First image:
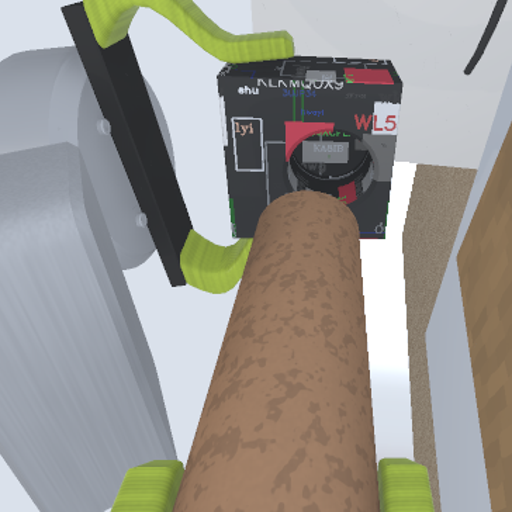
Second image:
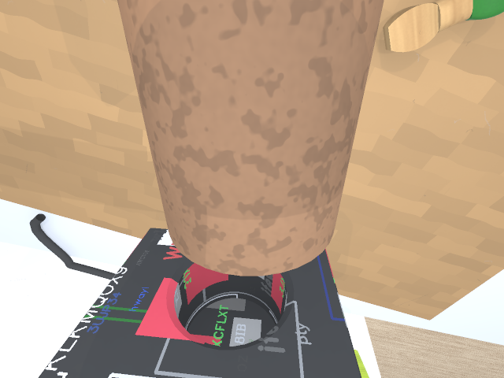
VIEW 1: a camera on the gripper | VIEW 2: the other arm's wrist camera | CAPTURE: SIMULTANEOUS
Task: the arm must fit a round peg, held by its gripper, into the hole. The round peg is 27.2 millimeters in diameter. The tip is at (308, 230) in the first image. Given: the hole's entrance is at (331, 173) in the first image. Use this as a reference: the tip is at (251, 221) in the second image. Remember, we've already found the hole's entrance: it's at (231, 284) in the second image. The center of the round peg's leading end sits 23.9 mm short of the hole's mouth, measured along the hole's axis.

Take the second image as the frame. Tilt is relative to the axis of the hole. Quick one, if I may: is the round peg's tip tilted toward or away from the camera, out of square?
Away
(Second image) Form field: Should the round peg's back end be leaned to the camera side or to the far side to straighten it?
The back end should be leaned 2° to the far side.
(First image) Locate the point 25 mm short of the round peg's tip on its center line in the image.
(301, 296)
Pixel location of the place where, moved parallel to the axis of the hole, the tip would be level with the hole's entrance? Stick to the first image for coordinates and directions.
(310, 185)
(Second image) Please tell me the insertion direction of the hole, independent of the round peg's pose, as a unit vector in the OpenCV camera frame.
[-0.03, 0.88, 0.47]
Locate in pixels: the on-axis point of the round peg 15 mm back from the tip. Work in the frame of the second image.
(251, 137)
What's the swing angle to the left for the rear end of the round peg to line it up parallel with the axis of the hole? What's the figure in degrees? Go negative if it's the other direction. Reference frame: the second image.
-2
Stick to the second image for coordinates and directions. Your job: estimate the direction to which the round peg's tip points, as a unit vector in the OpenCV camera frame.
[0.00, 0.87, 0.49]
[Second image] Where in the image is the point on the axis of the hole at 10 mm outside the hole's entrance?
(231, 253)
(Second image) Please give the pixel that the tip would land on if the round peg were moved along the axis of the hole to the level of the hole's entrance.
(248, 309)
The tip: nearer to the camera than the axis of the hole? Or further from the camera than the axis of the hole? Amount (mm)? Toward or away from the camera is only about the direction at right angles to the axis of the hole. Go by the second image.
6.8 mm nearer
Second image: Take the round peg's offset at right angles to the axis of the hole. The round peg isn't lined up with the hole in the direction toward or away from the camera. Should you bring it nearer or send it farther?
Farther
